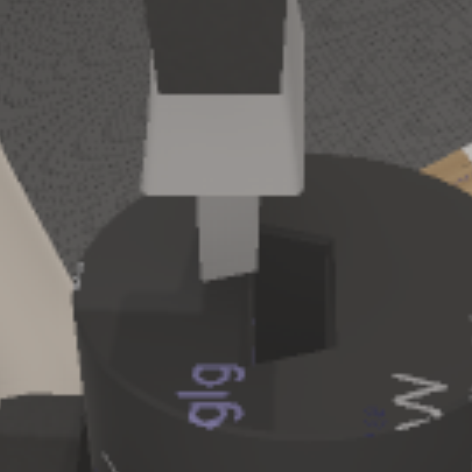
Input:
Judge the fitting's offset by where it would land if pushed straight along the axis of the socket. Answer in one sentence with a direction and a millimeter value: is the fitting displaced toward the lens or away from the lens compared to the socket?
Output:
It is displaced 8 mm away from the lens.

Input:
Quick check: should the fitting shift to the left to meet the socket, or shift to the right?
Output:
It should shift to the right.

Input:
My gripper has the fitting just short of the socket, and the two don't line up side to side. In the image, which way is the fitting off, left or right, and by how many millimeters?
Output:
Left, 4 mm
